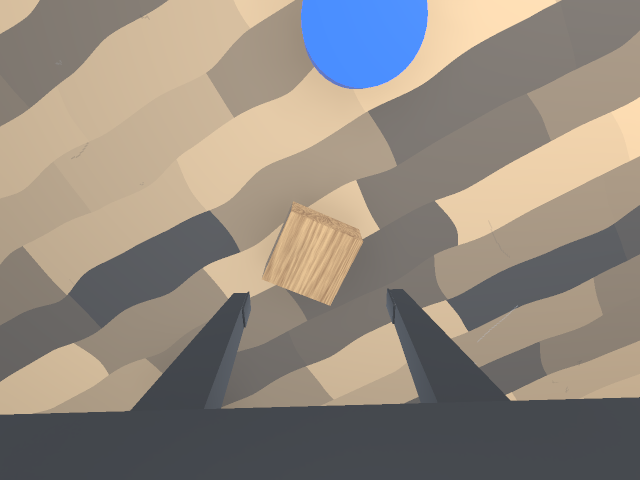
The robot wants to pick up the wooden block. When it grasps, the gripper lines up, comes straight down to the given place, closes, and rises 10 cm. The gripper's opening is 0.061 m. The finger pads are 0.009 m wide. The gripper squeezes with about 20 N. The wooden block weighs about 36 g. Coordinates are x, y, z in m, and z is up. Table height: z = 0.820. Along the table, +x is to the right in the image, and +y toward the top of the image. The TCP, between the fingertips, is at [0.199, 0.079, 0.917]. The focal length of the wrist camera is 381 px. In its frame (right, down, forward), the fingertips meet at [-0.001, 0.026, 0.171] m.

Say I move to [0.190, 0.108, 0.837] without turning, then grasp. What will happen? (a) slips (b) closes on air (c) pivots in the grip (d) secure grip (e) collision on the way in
b

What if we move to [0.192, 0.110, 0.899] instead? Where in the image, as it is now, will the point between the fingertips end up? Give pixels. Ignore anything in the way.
[302, 221]

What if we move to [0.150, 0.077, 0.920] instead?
[206, 307]

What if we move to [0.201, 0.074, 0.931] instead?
[324, 328]

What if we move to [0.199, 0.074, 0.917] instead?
[318, 309]

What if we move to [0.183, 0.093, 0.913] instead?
[282, 266]

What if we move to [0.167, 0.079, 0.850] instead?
[264, 245]

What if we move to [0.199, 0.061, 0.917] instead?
[318, 333]

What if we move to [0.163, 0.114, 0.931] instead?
[223, 237]
